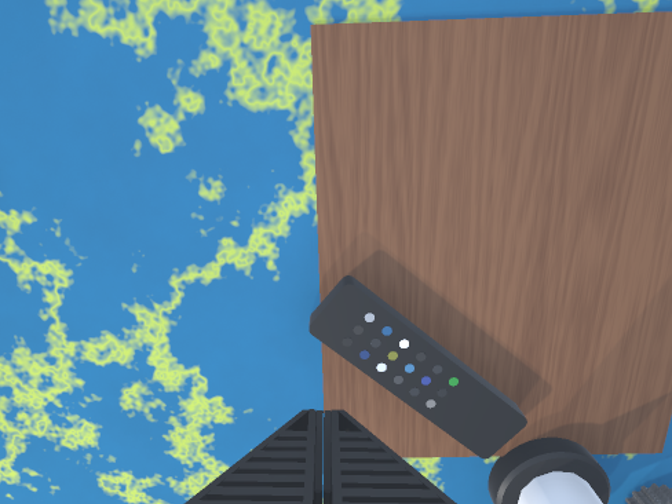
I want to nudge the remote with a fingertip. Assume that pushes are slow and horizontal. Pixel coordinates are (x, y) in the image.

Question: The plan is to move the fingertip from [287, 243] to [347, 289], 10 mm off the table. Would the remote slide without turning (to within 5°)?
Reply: Yes
